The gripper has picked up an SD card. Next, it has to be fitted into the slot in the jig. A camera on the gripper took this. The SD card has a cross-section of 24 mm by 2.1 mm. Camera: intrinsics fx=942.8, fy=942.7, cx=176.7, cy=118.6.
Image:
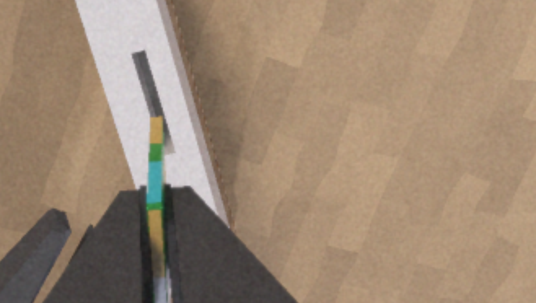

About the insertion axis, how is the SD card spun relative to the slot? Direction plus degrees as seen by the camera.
CW 12°
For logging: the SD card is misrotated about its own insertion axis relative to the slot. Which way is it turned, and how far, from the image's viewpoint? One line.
clockwise 12 degrees
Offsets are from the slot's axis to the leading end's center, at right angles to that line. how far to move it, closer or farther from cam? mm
farther, 2 mm
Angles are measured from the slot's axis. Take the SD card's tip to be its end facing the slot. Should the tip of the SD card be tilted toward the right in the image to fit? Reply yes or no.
no
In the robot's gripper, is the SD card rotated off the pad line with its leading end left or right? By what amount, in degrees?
right, 2°
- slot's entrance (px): [153, 104]
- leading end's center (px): [160, 179]
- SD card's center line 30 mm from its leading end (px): [159, 270]
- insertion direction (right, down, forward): [-0.04, -0.40, 0.91]
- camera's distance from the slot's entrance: 20.3 cm
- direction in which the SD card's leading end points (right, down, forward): [-0.01, -0.39, 0.92]
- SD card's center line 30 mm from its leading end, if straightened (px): [166, 272]
